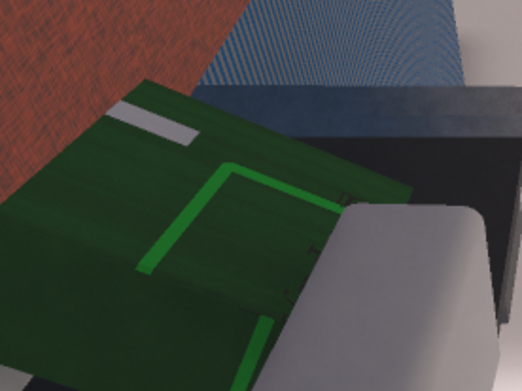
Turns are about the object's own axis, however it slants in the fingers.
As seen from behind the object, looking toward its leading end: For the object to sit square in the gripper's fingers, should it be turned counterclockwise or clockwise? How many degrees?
Counterclockwise, 26°
